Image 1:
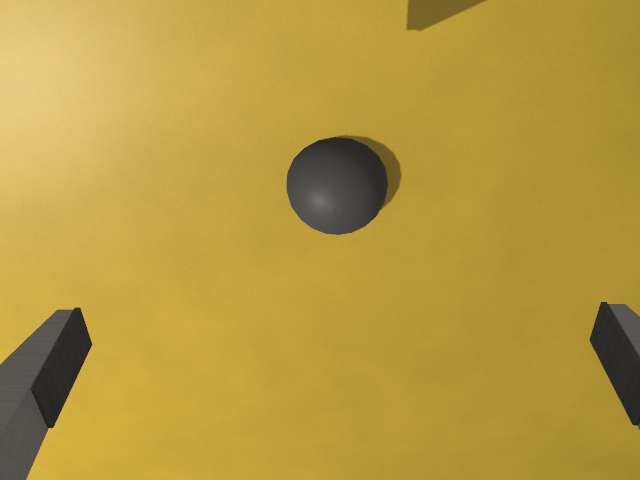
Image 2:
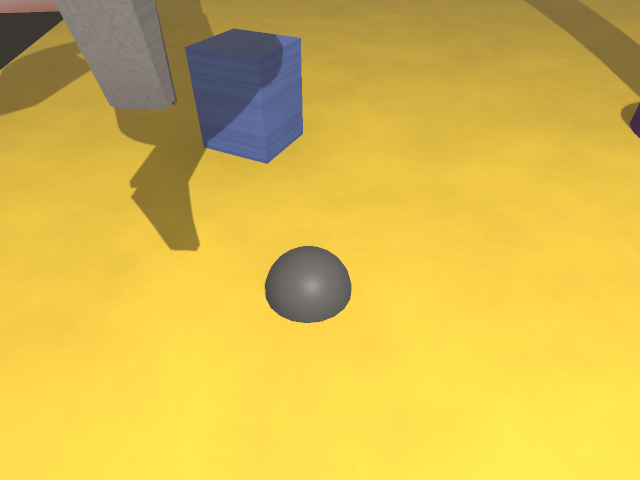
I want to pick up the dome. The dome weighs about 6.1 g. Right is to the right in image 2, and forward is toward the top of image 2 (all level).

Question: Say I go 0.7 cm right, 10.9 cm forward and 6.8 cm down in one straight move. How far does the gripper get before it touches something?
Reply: About 6.9 cm
